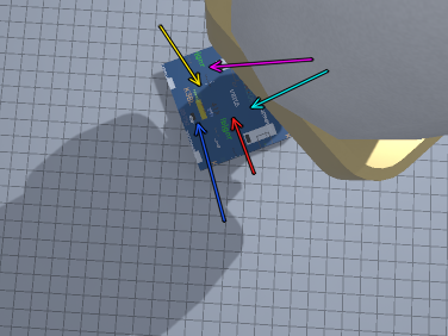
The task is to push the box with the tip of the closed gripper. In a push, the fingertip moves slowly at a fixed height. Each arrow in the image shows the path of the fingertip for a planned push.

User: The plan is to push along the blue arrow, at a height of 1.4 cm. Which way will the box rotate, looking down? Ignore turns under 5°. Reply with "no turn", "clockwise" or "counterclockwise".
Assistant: clockwise
